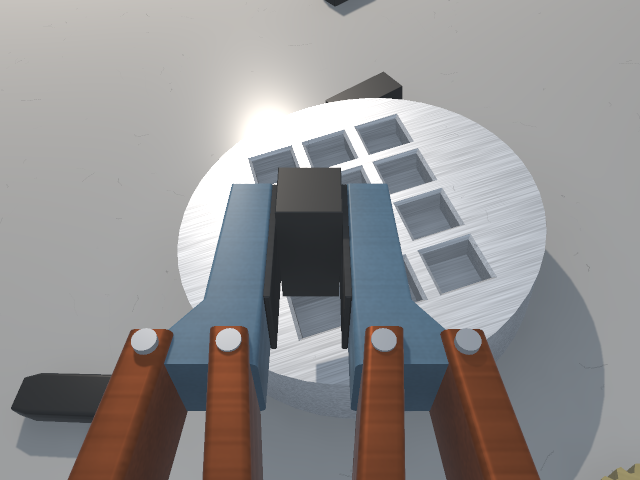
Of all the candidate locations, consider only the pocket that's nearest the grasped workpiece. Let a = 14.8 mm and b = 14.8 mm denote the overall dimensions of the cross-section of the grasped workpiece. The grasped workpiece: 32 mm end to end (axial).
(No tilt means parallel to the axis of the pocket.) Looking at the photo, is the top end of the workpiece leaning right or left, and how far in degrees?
Right, 9°
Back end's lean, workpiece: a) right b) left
a
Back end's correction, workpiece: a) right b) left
b
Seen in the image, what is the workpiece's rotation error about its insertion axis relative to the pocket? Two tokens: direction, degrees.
clockwise 15
